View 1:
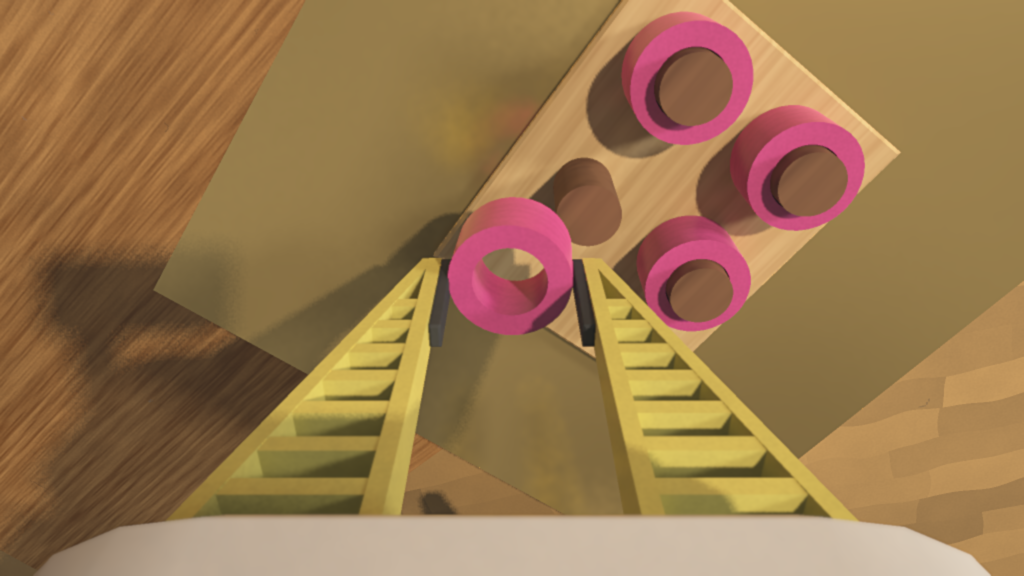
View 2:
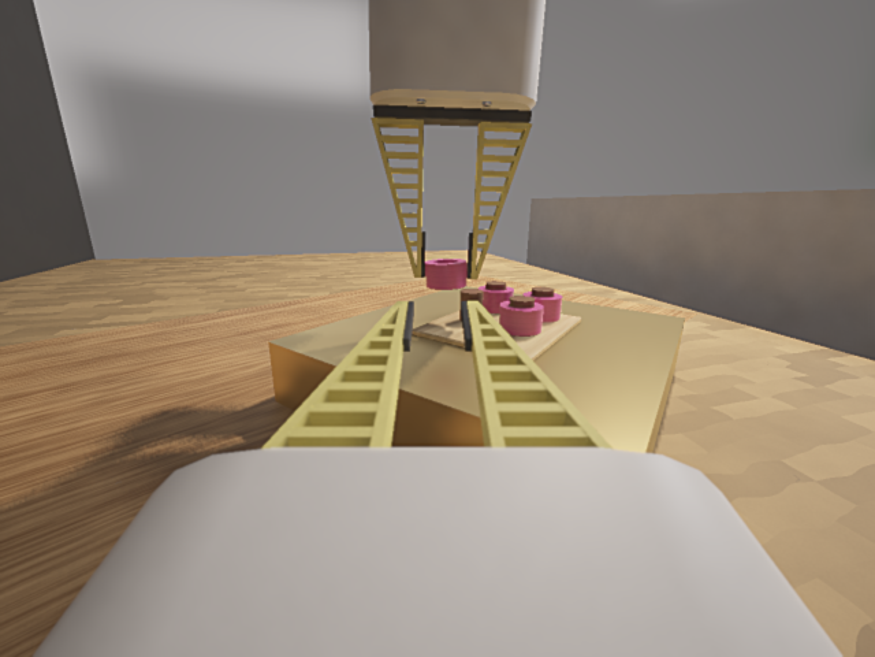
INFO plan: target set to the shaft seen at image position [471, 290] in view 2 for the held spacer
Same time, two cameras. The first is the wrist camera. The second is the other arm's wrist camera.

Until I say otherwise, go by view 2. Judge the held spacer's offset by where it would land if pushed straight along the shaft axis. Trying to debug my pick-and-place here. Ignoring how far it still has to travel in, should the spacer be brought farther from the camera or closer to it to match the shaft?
Farther

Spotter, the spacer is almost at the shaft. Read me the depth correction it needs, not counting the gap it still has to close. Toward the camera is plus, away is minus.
-7.8 mm

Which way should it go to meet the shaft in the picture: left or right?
Right

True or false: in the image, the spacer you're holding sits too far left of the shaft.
True

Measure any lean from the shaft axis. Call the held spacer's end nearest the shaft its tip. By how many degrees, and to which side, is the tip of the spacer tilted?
2.7° to the right
